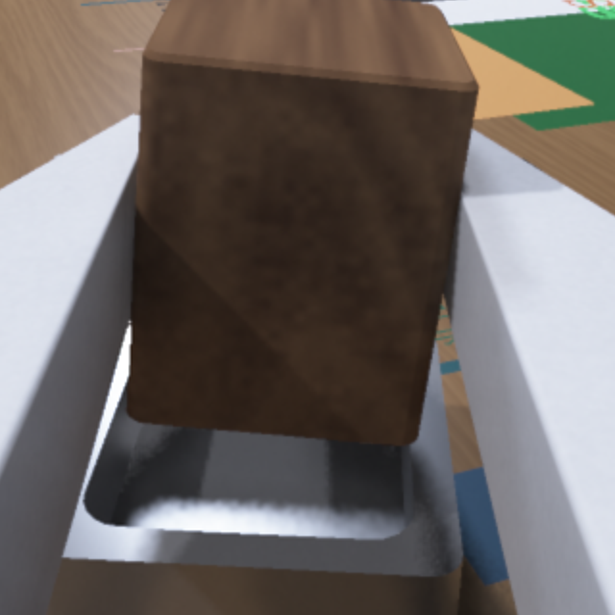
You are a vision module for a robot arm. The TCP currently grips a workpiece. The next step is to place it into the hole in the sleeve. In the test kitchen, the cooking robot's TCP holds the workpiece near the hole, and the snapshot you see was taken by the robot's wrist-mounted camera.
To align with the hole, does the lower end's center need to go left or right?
left

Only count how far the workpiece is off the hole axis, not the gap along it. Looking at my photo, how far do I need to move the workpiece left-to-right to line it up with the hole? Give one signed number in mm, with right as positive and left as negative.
-1.7 mm

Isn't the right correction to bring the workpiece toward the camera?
No

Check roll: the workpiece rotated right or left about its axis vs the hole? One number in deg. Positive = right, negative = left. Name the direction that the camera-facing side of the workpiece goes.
+3

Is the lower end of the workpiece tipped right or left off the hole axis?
left
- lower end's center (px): (276,354)
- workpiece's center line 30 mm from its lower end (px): (306,71)
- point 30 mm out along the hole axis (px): (258,162)
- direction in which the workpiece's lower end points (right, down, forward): [-0.10, 0.92, 0.37]
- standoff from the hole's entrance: 9.7 mm
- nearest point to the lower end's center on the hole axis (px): (259,346)
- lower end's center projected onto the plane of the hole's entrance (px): (275,433)
